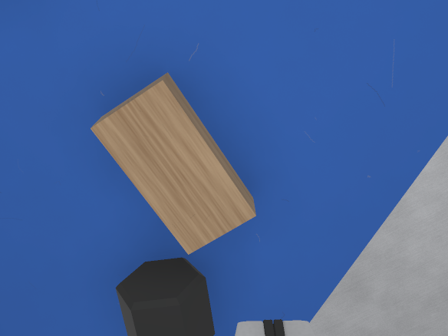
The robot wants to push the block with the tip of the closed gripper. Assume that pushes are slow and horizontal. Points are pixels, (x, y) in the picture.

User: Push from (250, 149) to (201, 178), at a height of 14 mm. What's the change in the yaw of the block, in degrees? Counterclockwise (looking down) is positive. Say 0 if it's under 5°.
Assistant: -23
